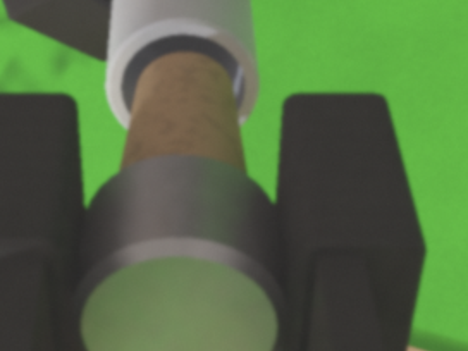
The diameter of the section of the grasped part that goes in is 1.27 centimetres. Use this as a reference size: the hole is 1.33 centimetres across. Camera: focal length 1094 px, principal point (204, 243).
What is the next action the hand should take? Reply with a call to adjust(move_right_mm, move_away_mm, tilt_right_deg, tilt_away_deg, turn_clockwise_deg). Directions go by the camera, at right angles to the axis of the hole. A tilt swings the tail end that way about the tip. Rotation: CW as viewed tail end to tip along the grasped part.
adjust(-0.2, -0.1, 1, 0, 0)
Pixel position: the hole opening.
(183, 89)
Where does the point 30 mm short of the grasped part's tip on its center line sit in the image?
(180, 287)
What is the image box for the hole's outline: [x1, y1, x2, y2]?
[120, 34, 245, 140]
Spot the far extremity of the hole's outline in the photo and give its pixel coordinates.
(183, 140)
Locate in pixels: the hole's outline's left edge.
(120, 89)
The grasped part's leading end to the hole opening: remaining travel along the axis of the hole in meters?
0.0011 m
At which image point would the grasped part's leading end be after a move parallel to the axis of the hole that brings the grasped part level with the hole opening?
(185, 89)
